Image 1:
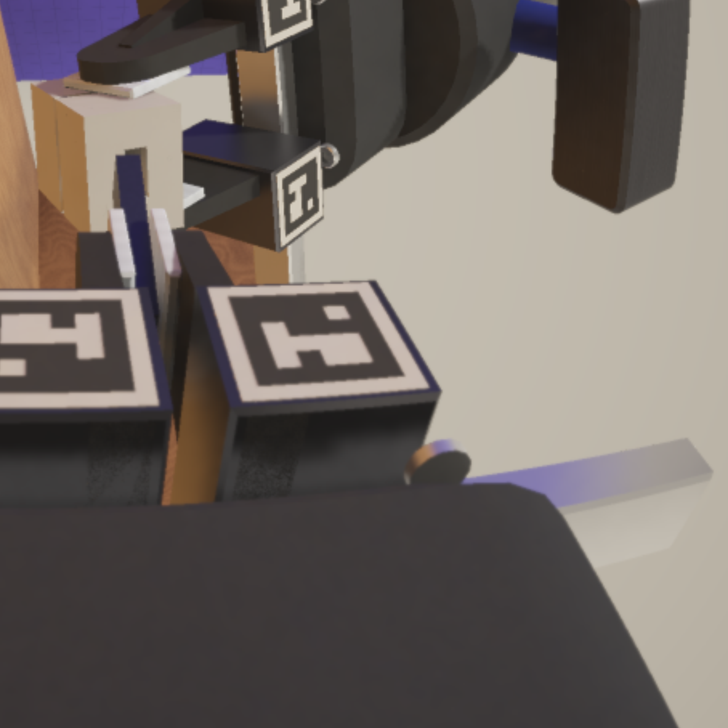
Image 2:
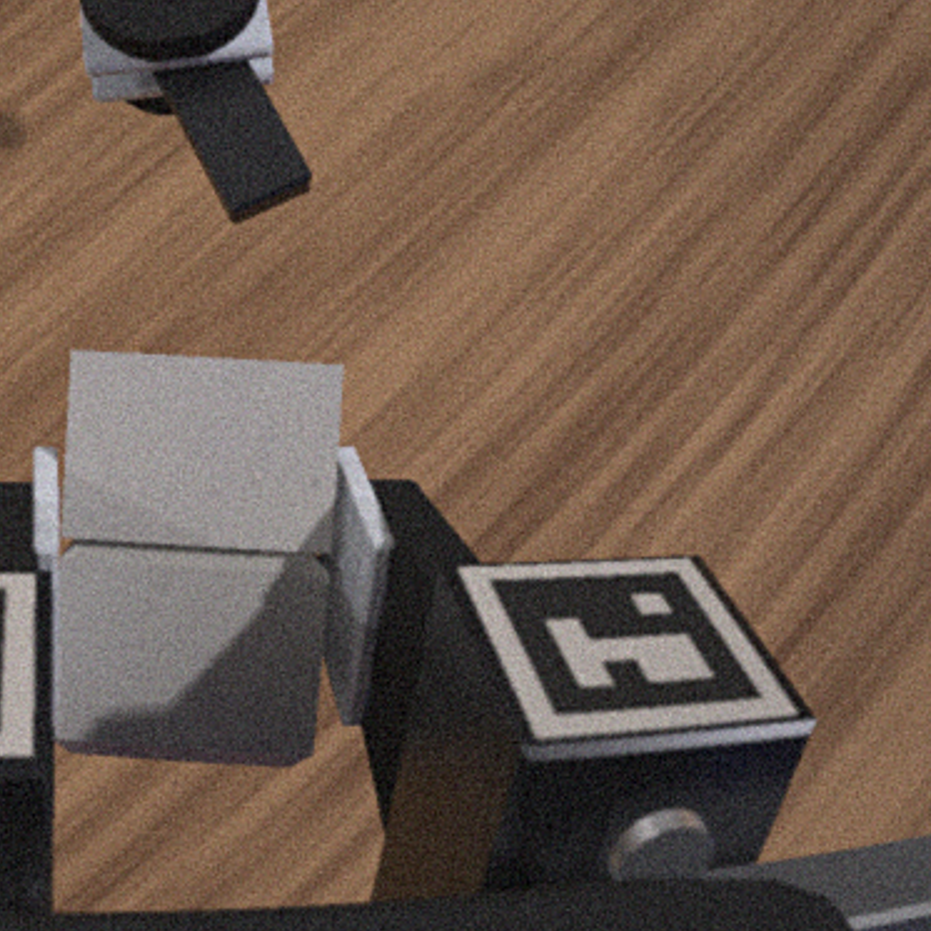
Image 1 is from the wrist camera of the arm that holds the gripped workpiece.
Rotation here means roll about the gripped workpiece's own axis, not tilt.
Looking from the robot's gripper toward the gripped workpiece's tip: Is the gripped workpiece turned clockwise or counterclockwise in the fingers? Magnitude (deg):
0 degrees
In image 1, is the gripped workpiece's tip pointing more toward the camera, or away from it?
away
